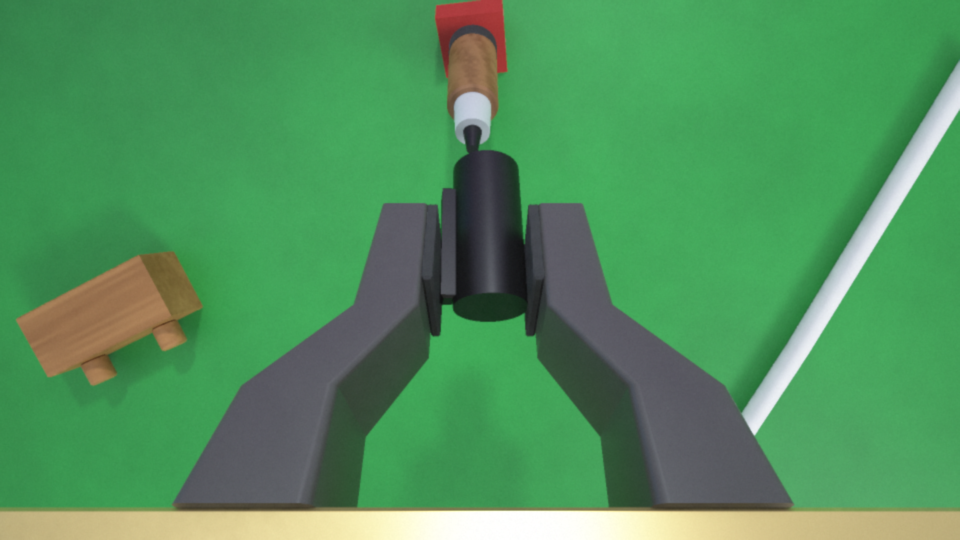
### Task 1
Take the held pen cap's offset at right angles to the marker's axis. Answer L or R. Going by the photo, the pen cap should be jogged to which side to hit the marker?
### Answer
L
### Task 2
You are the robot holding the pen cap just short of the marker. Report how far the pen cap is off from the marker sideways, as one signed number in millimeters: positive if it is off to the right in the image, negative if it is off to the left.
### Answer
+3 mm
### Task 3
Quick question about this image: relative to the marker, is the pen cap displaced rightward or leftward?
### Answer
It's displaced rightward.
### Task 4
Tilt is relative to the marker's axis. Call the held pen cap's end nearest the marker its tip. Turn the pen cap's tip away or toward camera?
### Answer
away
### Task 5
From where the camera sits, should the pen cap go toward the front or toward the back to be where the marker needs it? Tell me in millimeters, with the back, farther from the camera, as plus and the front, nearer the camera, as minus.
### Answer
+14 mm
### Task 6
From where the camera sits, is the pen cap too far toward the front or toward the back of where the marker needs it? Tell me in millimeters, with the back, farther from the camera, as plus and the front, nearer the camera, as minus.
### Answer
-14 mm
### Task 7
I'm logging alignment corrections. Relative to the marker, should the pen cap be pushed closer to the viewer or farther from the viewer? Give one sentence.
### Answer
It should be pushed farther from the viewer.
